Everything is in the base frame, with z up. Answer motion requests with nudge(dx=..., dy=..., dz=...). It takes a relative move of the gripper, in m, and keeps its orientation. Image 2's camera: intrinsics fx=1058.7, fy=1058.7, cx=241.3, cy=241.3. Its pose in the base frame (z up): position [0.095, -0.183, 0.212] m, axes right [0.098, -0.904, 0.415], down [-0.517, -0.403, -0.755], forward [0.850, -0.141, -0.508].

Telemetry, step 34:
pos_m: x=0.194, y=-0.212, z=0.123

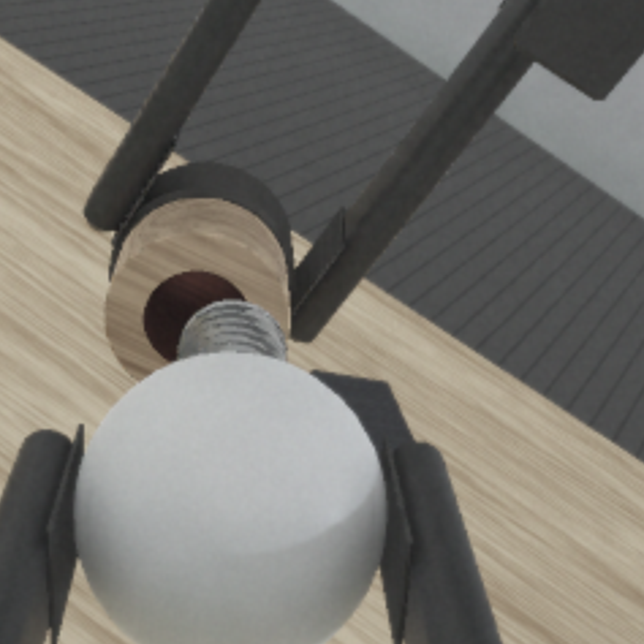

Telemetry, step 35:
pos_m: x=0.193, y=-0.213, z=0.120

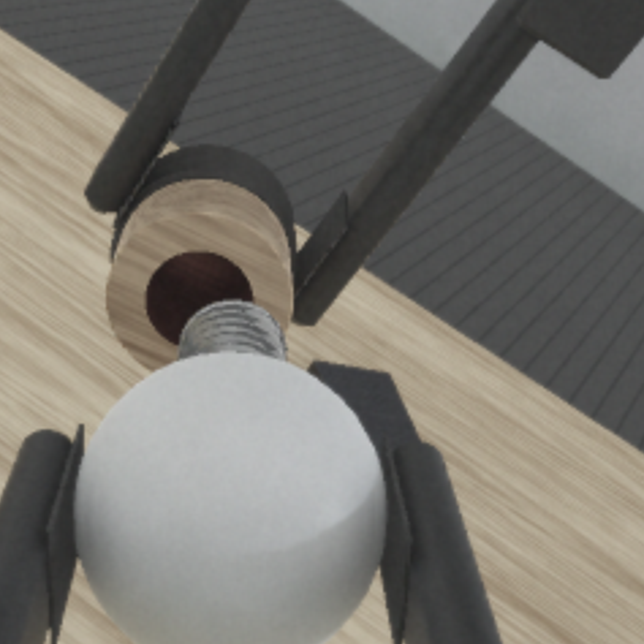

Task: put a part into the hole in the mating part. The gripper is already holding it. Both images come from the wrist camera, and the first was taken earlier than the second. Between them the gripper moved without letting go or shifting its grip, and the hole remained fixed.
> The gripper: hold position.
nudge(dx=0.000, dy=0.000, dz=0.000)
